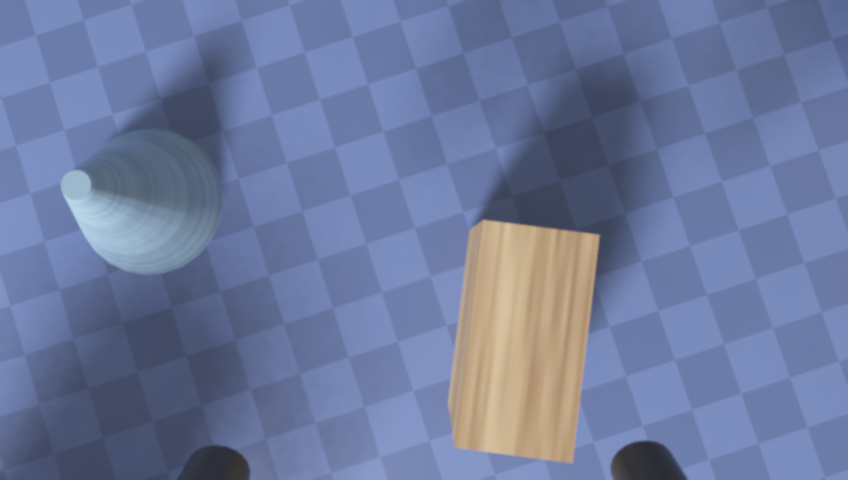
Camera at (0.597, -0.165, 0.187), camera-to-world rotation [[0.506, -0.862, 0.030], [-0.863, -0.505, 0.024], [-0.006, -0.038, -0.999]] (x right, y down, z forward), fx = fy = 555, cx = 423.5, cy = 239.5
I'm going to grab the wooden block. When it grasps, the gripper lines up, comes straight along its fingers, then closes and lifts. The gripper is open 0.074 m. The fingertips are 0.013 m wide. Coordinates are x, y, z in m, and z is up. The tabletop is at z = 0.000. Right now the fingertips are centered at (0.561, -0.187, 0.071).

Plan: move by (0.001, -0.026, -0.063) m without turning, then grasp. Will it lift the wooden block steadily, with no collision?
No.

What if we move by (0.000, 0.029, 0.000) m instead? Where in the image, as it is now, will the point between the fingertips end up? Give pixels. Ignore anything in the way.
(310, 396)

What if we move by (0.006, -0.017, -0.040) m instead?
(492, 425)

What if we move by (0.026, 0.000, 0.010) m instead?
(498, 368)
